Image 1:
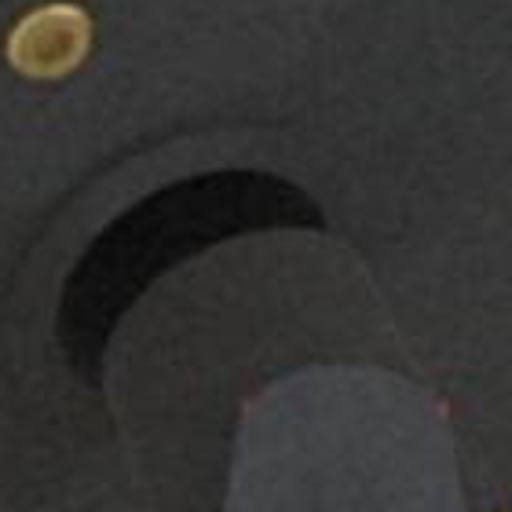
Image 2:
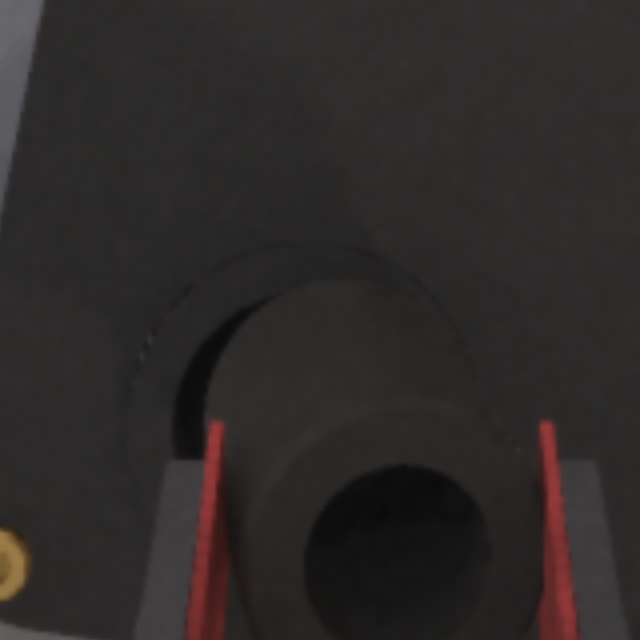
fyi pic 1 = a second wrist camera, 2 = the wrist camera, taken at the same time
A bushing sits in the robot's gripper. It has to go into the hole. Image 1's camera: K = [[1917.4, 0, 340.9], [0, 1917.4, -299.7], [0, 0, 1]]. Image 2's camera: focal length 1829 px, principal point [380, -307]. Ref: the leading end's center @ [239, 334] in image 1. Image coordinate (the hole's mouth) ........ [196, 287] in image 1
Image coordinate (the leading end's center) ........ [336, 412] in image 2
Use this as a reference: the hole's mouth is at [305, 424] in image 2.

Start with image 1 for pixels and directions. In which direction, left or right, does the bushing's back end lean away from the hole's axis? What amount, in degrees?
Left, 4 deg

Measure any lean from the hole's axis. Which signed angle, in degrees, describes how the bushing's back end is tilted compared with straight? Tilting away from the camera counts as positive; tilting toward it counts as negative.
+4°

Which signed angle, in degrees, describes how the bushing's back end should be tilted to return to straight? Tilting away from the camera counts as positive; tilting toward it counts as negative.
-4°

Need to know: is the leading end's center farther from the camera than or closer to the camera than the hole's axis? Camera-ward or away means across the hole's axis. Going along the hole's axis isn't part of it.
Farther

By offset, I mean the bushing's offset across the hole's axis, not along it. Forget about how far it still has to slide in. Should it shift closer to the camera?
Yes

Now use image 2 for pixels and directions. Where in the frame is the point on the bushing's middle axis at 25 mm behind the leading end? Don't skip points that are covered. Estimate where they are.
[390, 541]

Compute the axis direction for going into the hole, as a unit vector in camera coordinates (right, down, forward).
[-0.08, 0.04, 1.00]

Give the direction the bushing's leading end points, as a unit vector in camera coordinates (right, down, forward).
[-0.18, 0.01, 0.98]

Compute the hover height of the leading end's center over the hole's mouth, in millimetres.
3.6 mm

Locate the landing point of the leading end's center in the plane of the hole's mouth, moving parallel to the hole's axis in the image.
[333, 397]

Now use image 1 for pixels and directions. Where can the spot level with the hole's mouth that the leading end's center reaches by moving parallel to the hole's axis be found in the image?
[222, 303]
